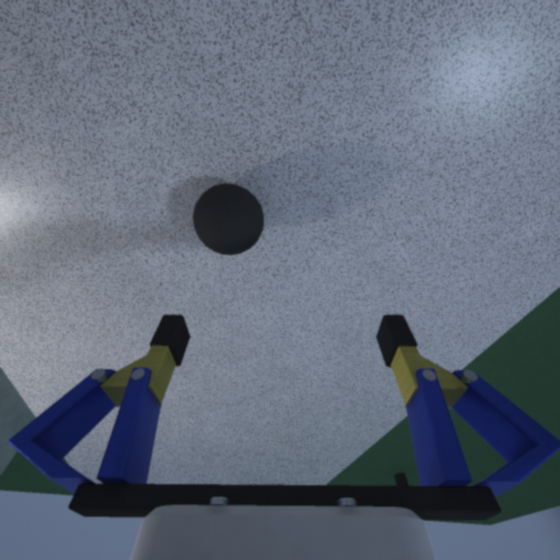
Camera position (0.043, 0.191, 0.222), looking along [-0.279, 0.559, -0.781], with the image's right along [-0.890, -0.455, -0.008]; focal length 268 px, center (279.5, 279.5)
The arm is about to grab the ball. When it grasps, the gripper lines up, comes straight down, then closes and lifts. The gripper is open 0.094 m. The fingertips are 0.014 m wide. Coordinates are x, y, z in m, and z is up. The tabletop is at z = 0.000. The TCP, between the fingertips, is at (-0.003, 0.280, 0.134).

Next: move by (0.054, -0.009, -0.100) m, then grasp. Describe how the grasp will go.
A finger catches its edge, and pushes it aside.
